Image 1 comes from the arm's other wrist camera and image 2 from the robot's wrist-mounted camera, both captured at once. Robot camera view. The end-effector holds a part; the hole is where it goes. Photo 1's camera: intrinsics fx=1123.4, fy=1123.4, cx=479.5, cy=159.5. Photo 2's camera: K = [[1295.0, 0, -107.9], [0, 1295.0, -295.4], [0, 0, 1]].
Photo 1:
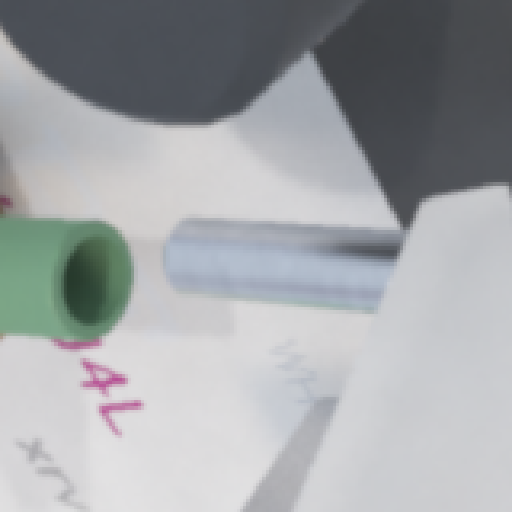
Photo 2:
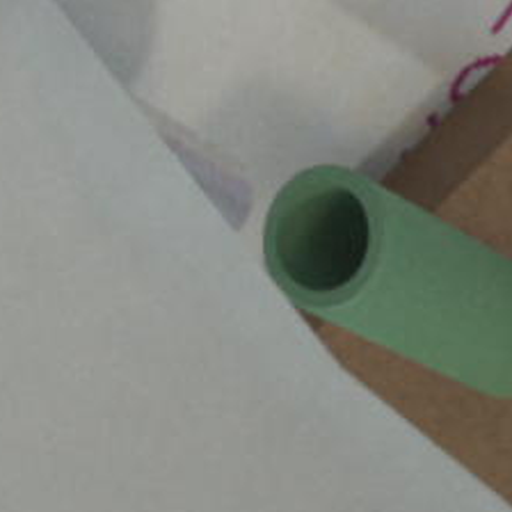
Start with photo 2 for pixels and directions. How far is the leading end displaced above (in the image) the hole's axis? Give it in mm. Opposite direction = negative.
-1.6
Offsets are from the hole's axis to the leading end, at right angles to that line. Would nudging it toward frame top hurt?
No
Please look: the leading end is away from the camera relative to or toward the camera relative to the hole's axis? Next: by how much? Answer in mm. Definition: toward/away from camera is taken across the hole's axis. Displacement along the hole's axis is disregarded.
Away, 3.3 mm
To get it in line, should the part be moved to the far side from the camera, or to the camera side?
To the camera side, 3.3 mm.
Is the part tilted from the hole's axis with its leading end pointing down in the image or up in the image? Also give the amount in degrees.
Down, 2°
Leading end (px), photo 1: (182, 255)
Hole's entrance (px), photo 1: (95, 280)
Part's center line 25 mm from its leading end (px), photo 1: (377, 271)
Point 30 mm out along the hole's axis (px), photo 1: (312, 295)
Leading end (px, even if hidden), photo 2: (218, 200)
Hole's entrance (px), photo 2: (321, 235)
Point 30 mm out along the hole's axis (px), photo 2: (132, 137)
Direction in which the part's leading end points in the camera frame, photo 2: [0.71, 0.52, 0.47]
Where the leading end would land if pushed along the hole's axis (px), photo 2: (290, 237)
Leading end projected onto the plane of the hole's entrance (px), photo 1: (98, 250)
